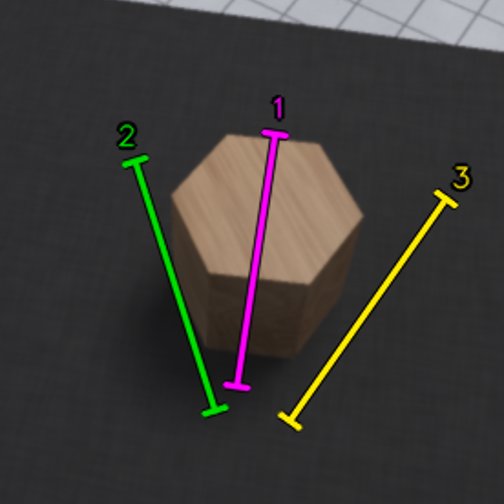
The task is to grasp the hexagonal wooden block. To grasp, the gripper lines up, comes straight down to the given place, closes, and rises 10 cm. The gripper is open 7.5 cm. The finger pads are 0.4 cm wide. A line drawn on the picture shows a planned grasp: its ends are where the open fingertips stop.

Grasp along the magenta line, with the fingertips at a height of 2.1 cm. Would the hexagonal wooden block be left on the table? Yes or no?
No
